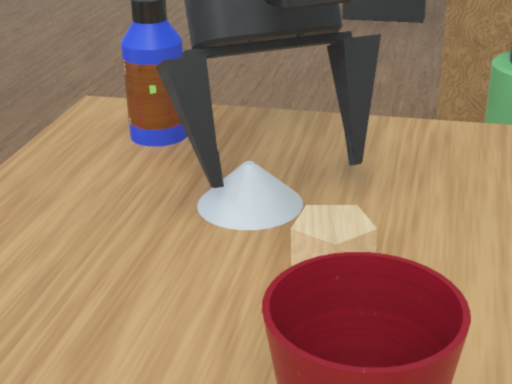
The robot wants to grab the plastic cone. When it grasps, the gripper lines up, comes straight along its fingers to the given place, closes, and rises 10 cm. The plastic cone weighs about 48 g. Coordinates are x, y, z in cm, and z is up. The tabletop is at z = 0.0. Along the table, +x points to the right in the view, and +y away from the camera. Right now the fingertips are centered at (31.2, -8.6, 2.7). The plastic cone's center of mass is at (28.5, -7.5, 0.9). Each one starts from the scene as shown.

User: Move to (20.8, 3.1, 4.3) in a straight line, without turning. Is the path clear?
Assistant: No

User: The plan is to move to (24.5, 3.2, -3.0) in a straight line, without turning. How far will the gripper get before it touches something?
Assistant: About 6.7 cm

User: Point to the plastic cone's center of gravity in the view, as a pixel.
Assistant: (249, 192)
